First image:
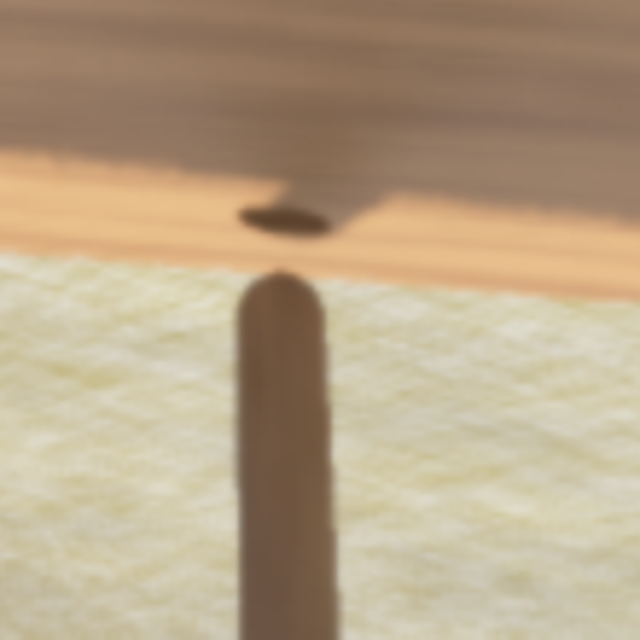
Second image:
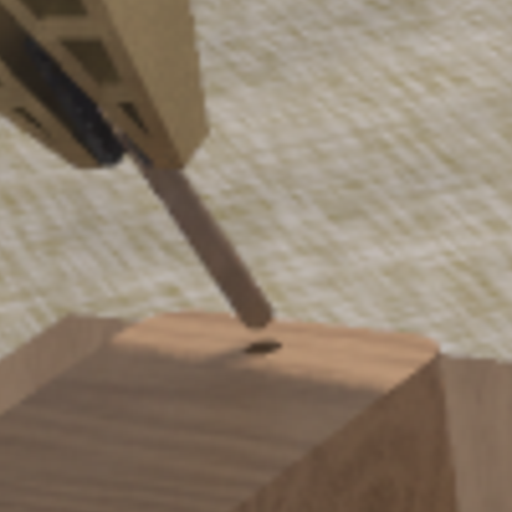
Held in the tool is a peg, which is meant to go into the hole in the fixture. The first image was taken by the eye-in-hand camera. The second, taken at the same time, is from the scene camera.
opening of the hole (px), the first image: (283, 221)
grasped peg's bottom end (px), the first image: (279, 283)
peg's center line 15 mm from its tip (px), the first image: (288, 594)
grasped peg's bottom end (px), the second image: (264, 325)
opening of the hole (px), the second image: (262, 348)
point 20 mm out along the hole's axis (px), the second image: (239, 183)
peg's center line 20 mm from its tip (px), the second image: (179, 197)
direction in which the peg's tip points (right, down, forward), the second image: [0.39, 0.67, 0.63]
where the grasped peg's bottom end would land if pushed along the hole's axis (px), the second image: (266, 345)
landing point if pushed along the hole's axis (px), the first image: (285, 227)
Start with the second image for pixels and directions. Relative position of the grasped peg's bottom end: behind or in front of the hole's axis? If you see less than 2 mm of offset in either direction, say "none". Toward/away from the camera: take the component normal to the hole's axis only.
none
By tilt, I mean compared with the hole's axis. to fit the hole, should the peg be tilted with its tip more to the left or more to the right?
left
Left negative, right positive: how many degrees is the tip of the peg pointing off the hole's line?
22°
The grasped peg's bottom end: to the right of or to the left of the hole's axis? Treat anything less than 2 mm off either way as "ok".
ok
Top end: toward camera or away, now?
toward
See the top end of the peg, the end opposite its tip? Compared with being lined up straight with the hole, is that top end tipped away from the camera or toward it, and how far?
Toward the camera, 14 degrees.
